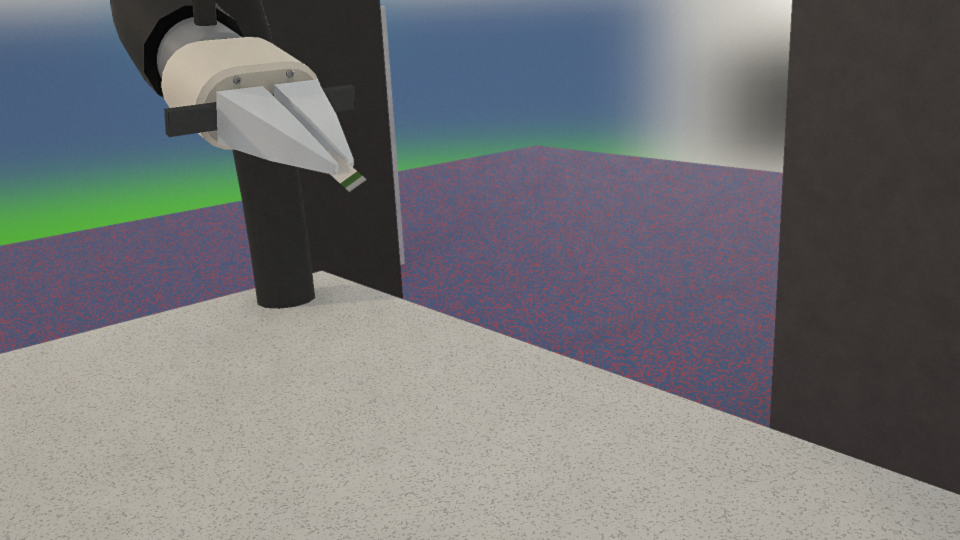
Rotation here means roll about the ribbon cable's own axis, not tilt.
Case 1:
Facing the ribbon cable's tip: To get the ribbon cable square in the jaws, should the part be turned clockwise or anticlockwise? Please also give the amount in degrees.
Clockwise, 30 degrees

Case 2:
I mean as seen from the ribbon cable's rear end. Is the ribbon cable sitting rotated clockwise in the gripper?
Yes

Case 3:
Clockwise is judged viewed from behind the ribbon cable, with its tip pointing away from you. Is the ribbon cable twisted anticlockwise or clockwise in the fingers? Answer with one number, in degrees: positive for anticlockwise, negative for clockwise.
-30

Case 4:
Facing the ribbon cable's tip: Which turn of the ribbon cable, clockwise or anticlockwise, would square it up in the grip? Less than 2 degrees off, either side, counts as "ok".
Clockwise
